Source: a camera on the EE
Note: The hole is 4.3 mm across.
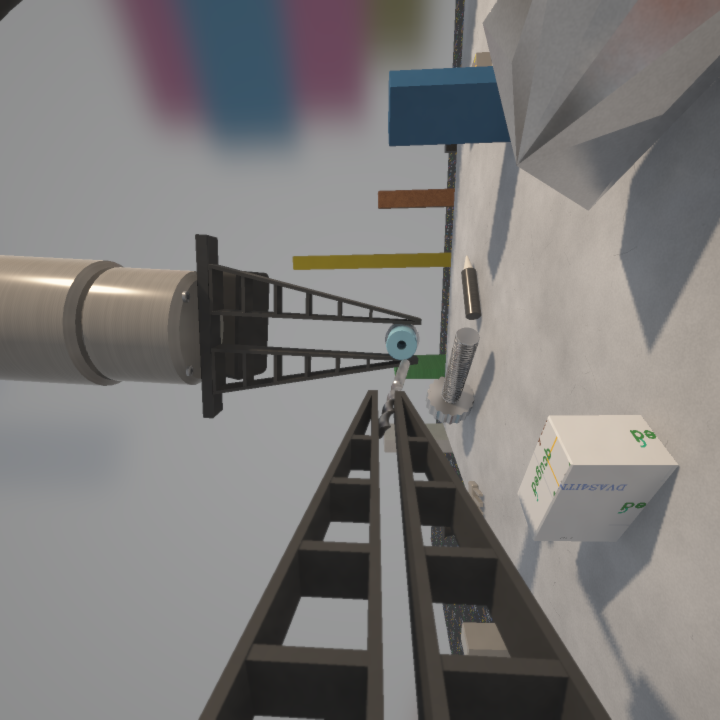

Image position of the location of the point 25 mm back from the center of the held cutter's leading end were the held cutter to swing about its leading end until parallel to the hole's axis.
(404, 379)
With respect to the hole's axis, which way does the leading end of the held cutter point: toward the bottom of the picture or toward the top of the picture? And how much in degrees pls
4 deg up
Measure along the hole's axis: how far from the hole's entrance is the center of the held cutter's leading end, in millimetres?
Unclear from nearly end-on: about 11 to 29 mm. A side view would help.
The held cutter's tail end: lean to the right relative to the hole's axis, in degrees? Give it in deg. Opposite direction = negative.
-5
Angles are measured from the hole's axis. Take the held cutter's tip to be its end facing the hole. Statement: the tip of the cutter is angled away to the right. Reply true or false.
true
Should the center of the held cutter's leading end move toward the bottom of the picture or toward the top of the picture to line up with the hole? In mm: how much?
3.5 mm up
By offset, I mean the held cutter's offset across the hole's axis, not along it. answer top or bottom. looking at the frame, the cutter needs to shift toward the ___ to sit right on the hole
top
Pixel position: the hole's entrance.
(401, 345)
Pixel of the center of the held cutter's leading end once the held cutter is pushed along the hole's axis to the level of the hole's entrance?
(405, 352)
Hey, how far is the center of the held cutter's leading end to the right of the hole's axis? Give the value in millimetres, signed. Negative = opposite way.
1.9
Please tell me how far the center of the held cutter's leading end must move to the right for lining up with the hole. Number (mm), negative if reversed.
-1.9
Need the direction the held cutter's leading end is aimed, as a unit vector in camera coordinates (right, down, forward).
[0.21, -0.27, 0.94]
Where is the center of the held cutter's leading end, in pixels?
(405, 363)
